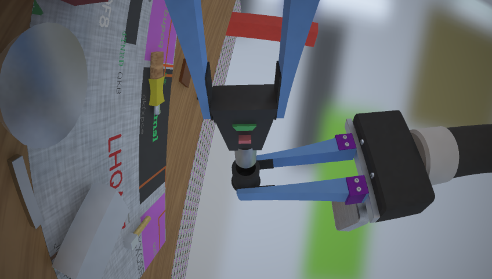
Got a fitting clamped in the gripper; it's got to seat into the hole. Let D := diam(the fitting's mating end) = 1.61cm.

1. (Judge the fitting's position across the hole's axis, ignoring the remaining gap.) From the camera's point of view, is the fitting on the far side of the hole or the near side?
The near side
